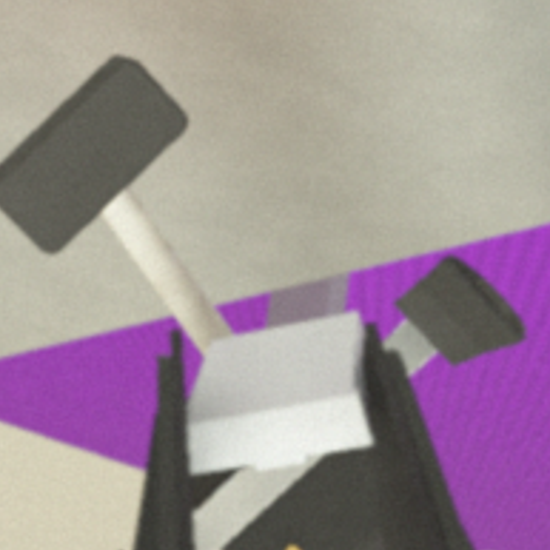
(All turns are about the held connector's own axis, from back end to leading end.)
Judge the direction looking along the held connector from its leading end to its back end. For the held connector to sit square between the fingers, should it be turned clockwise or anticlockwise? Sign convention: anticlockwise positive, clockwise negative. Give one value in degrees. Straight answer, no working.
+15
